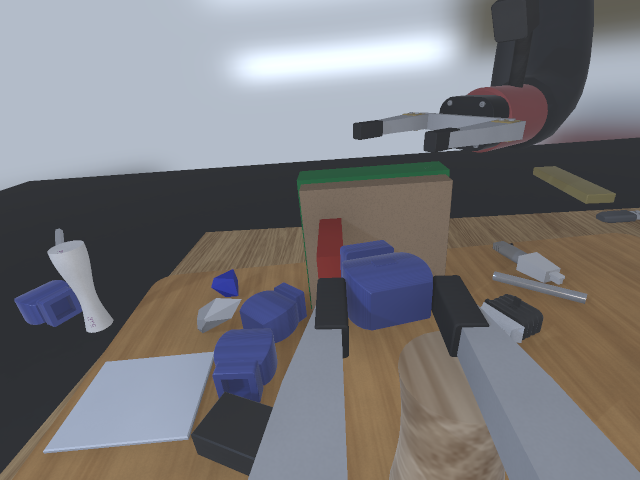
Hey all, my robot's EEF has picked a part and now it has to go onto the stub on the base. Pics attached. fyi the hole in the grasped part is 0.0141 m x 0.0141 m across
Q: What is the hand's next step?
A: Tilt the part's back end 17° left and 3° to the far side, pivoting on its leading end. Turn it 2° counterclockwise, as seen from its back end. Move the part 15.2 mm left and 3.2 mm to the far side. Then push it straight on.
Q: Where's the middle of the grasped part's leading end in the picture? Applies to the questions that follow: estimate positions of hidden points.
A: (363, 264)
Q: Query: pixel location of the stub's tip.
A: (330, 268)
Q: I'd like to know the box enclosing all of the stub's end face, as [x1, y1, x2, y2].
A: [316, 255, 345, 280]
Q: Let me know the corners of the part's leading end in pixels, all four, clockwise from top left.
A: (339, 246), (385, 239), (384, 281), (341, 289)
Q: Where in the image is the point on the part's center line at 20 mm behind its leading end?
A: (381, 284)
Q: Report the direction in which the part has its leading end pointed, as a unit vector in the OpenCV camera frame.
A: [-0.26, -0.34, 0.90]
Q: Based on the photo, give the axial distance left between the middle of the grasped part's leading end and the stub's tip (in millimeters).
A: 4.0
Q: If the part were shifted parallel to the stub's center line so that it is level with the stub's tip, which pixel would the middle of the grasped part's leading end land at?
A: (362, 260)
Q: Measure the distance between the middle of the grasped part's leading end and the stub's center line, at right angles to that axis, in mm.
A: 15.5
